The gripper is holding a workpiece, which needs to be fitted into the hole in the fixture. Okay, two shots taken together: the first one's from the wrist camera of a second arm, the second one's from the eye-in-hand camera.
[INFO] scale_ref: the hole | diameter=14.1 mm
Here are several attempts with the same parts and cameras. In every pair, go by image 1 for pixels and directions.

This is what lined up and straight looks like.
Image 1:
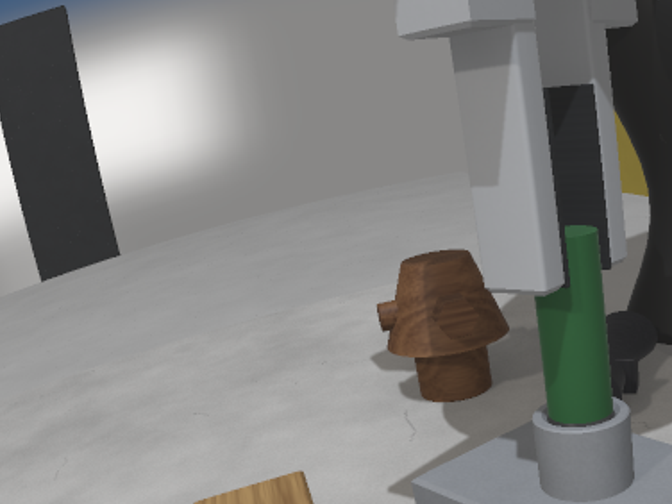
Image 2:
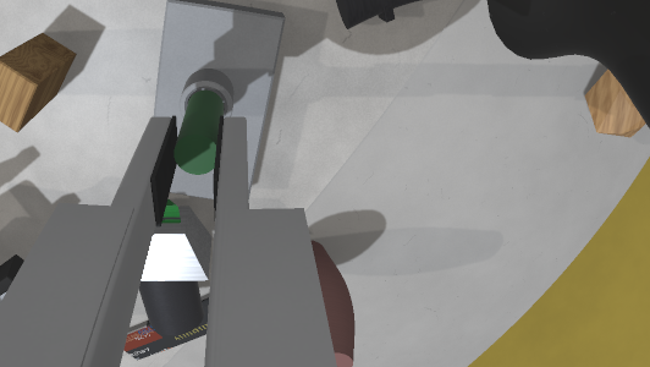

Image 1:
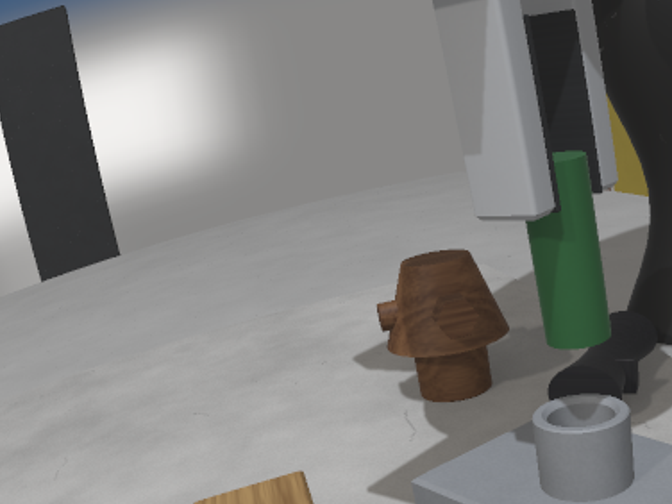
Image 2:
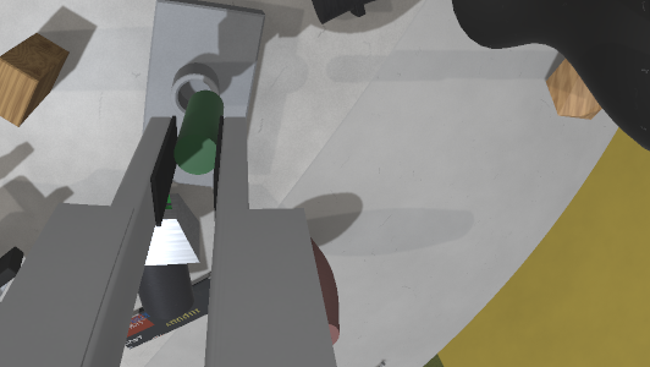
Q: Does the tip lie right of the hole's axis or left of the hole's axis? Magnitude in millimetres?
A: Right, 1.1 mm

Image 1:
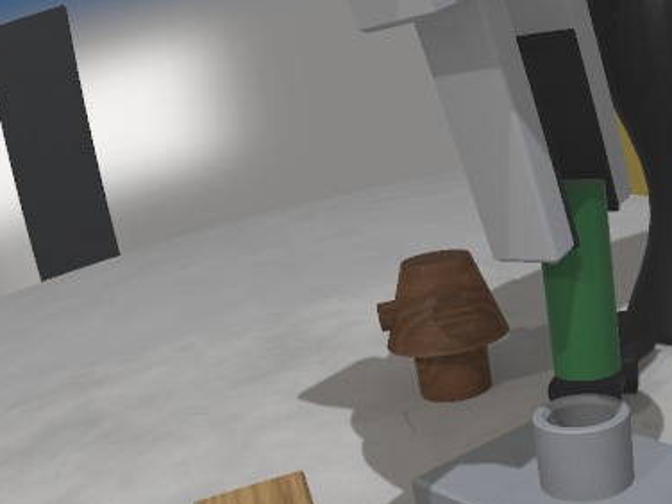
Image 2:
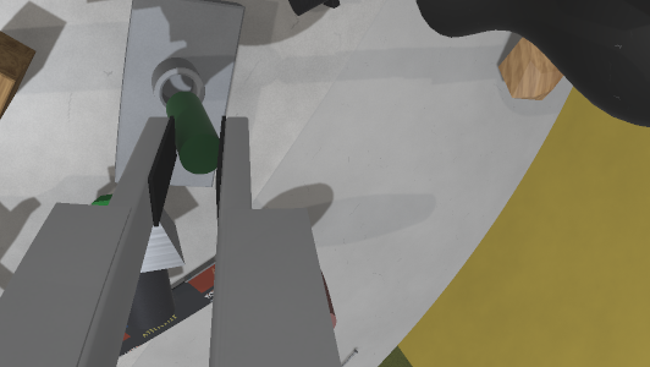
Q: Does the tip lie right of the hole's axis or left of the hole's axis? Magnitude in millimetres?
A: Right, 2.1 mm
